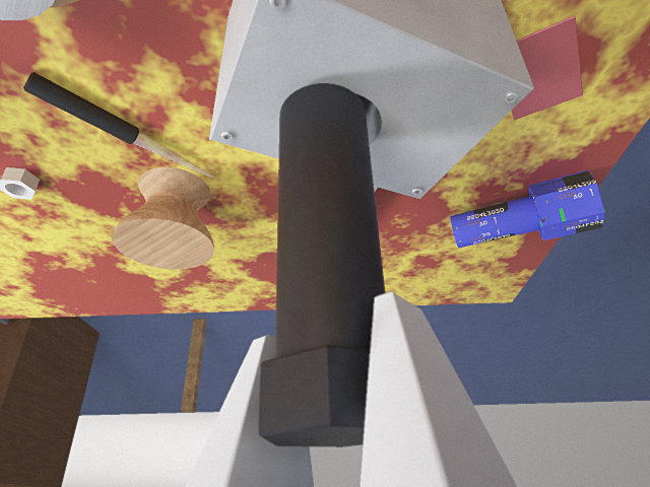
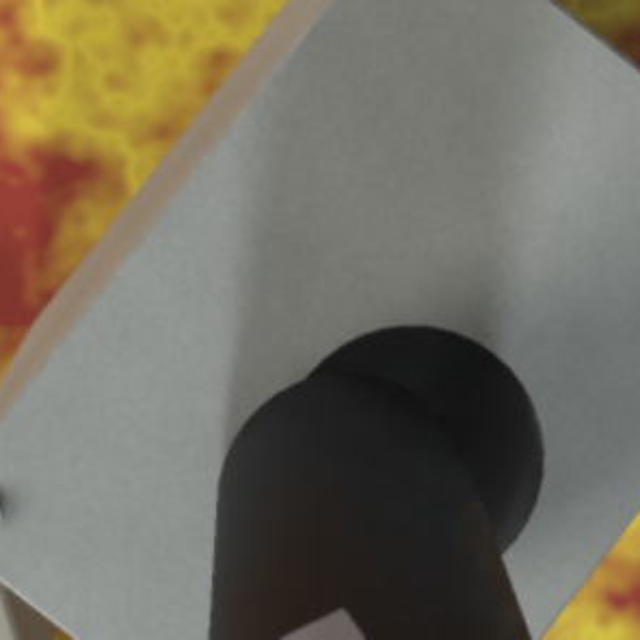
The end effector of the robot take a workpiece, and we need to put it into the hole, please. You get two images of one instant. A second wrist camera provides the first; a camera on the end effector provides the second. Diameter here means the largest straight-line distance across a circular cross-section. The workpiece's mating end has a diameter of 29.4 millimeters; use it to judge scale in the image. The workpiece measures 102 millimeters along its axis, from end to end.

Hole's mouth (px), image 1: [338, 126]
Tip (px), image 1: [322, 117]
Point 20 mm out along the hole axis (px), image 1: [340, 169]
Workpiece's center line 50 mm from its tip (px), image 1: [328, 244]
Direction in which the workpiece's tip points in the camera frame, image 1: [-0.04, -0.87, 0.50]
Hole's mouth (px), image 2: [411, 458]
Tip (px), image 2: [344, 501]
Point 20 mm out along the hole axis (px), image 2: [425, 533]
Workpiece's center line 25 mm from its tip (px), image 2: [360, 604]
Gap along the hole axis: 0.27 cm
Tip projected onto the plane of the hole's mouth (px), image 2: [344, 491]
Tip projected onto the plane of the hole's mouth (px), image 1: [322, 112]
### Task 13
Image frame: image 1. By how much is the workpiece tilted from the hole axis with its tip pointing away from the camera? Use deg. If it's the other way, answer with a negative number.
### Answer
-2
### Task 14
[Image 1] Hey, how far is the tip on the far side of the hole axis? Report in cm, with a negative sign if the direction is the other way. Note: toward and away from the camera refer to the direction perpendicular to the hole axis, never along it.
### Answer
-0.69
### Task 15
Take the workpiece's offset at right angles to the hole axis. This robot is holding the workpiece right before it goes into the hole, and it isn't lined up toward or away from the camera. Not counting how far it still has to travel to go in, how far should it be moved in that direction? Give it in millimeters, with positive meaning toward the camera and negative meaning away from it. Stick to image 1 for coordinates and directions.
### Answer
-6.9 mm
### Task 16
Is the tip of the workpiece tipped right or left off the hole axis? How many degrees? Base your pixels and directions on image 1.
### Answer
Left, 1 degree
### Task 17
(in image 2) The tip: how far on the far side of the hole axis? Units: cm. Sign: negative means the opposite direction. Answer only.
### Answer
0.28
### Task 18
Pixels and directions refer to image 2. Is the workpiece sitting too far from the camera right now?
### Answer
Yes
